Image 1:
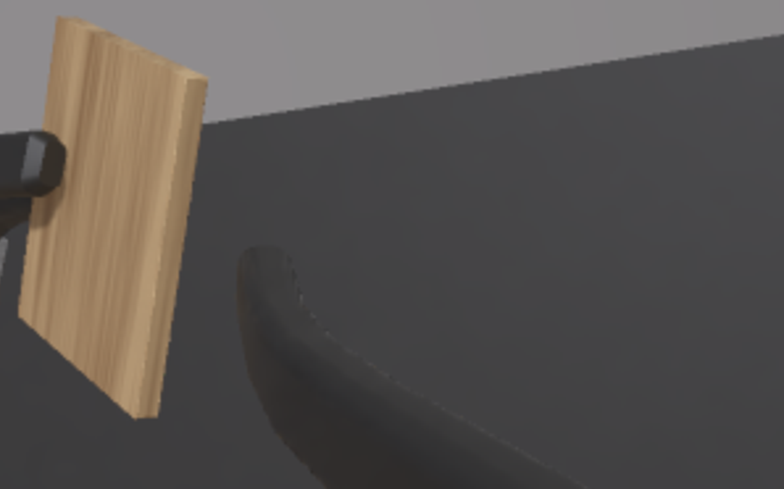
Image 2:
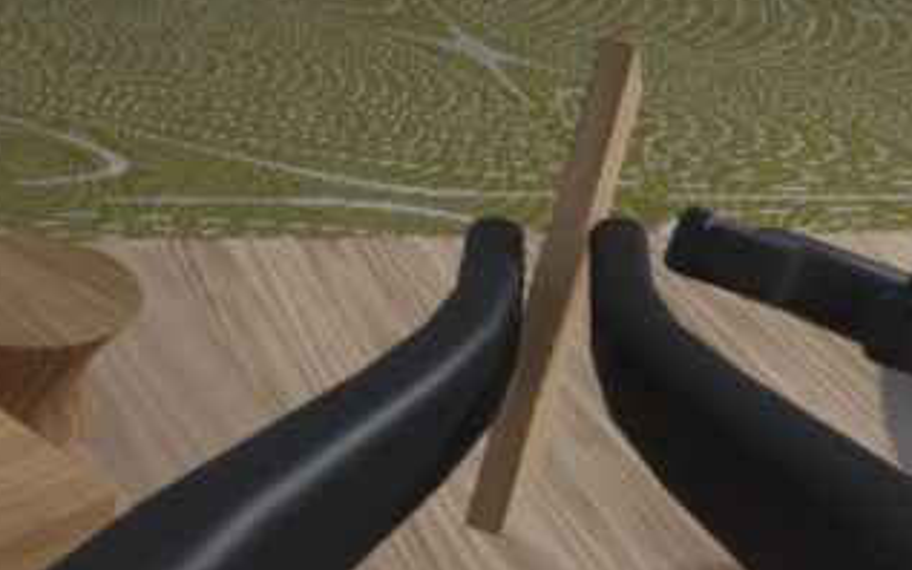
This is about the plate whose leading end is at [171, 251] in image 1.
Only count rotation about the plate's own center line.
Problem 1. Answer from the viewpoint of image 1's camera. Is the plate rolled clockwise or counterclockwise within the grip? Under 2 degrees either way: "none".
counterclockwise
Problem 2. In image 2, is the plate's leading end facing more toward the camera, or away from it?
away
